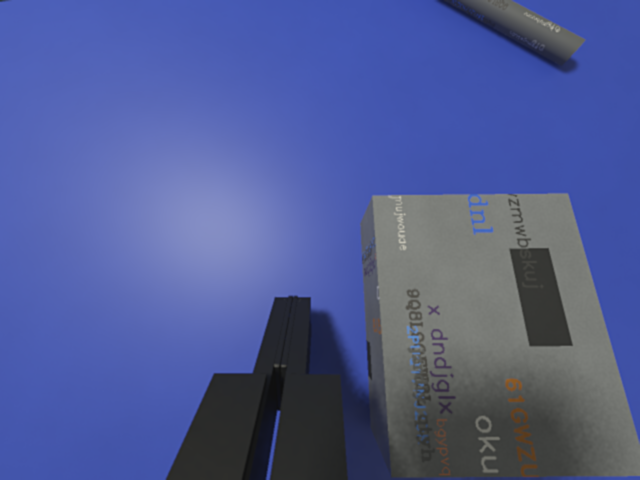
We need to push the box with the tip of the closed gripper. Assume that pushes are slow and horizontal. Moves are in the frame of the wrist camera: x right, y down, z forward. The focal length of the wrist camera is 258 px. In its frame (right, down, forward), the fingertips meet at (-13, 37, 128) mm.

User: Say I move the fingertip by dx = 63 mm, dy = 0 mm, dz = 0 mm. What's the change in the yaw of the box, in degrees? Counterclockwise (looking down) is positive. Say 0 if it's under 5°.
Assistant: 0

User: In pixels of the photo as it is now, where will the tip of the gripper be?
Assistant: (421, 314)
